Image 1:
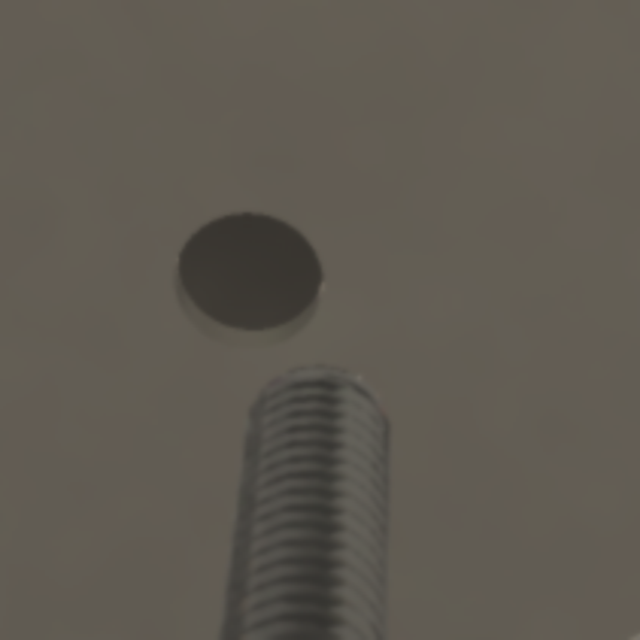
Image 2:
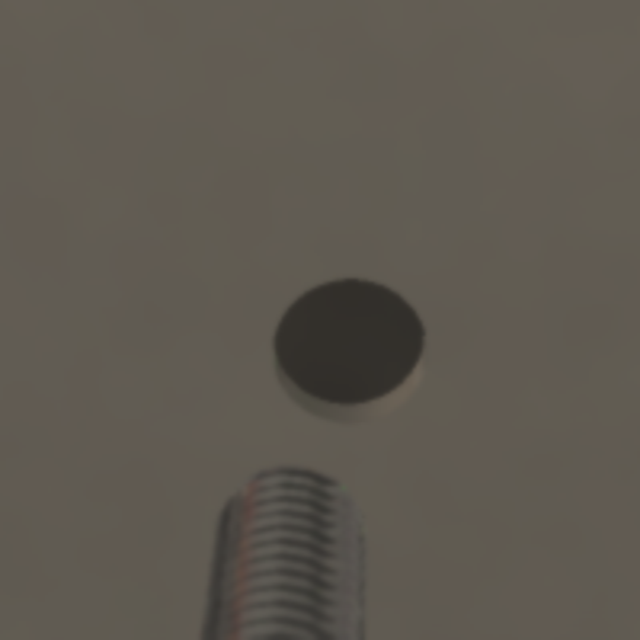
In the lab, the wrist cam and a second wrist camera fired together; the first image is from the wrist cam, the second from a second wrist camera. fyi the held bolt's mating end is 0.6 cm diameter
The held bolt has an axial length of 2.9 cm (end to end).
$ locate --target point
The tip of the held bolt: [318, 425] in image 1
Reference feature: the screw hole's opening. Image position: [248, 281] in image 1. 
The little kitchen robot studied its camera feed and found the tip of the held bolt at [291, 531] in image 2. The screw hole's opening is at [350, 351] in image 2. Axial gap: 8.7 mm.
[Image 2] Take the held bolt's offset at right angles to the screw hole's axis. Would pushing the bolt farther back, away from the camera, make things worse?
Yes
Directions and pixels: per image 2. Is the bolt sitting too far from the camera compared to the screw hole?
Yes
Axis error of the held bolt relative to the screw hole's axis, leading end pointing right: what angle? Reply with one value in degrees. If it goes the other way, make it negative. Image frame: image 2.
3
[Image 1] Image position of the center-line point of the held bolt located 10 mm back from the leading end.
[306, 592]
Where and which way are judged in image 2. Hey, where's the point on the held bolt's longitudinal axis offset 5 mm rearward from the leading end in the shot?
[285, 606]
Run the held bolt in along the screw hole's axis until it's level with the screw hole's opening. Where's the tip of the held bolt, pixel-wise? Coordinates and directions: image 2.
[290, 417]
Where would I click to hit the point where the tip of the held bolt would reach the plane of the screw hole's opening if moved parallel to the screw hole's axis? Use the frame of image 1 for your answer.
[329, 317]
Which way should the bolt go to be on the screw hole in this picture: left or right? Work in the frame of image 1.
left
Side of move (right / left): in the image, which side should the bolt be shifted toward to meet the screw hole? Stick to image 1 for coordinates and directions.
Left
